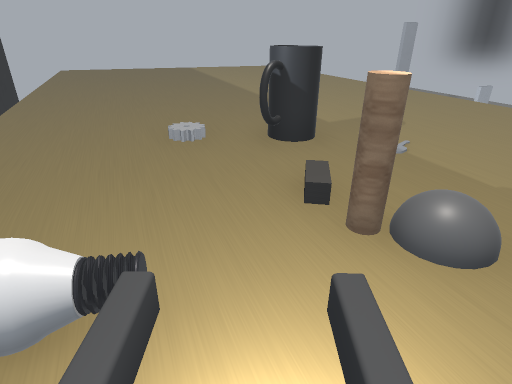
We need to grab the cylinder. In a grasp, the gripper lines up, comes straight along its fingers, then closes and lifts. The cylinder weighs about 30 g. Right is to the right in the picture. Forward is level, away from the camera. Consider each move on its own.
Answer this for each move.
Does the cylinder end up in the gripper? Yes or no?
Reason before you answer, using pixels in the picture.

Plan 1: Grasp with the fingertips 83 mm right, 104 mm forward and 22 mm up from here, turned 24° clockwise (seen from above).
Open fingertips: (321, 148) and (429, 163)
Their height above the table: 54 mm
Way in: clear.
The fingers overlap it by 13 mm from their tips.
Width at the pads: 24 mm
Once gripped, the pads press on it head-on.
Weight: about 30 g
Center of mass: (374, 157)
The pads can hold that.
Answer: Yes

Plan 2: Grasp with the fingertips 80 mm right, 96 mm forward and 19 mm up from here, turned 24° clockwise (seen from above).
Open fingertips: (319, 156) and (431, 172)
Their height above the table: 51 mm
Way in: clear.
The fingers overlap it by 5 mm from their tips.
They only catch its edge, so the first finger pushes it aside.
Answer: No

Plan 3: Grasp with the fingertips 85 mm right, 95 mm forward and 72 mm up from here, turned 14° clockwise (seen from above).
Open fingertips: (333, 76) and (460, 80)
Their height above the table: 104 mm
Way in: clear.
The fingers overlap it by 5 mm from their tips.
They only catch its edge, so the first finger pushes it aside.
Answer: No
